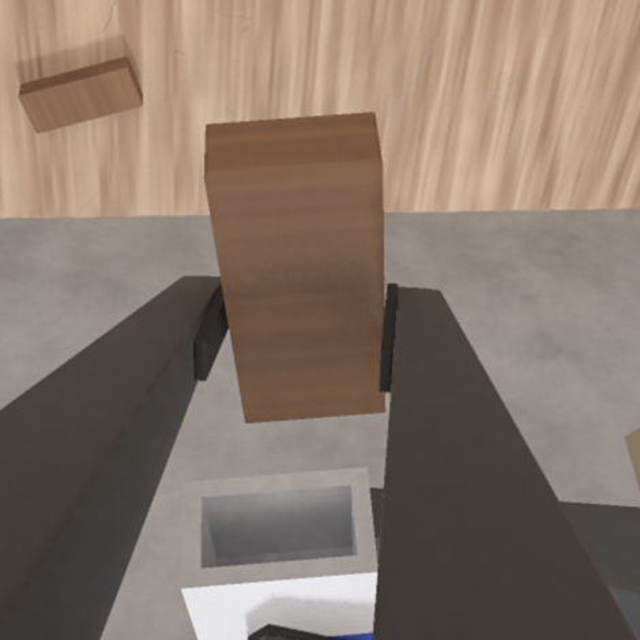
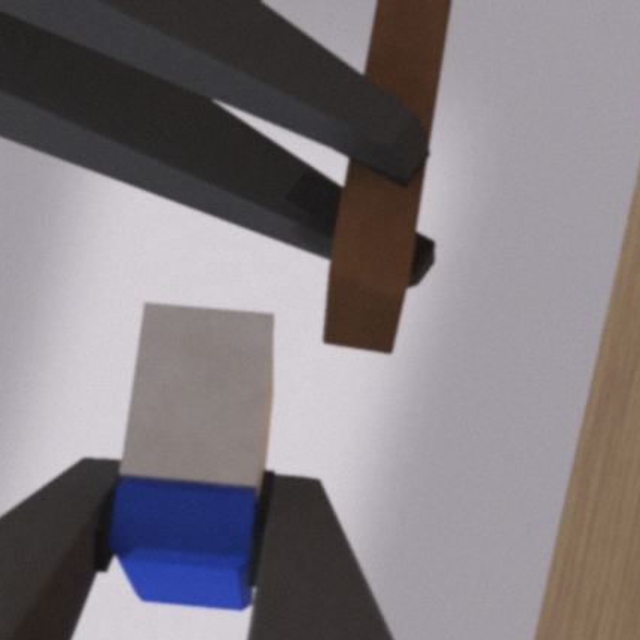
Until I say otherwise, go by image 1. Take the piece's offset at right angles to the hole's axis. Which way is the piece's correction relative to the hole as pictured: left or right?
Left
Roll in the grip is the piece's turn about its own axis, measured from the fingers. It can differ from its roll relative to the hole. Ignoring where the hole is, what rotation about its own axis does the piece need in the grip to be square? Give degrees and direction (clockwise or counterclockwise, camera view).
9° clockwise
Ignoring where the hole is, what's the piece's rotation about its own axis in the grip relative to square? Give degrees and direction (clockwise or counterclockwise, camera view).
9° counterclockwise
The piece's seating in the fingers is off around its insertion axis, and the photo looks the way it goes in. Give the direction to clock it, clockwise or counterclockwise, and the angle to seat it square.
clockwise, 9°
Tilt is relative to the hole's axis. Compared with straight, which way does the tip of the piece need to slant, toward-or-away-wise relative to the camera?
Away from the camera
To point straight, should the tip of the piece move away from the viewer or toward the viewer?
away
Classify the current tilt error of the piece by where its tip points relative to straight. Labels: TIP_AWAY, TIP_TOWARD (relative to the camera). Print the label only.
TIP_TOWARD
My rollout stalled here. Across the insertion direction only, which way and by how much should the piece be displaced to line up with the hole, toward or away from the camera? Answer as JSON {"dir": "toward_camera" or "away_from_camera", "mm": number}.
{"dir": "toward_camera", "mm": 14.0}
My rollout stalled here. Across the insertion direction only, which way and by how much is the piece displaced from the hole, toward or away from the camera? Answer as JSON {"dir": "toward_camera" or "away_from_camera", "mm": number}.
{"dir": "away_from_camera", "mm": 14.0}
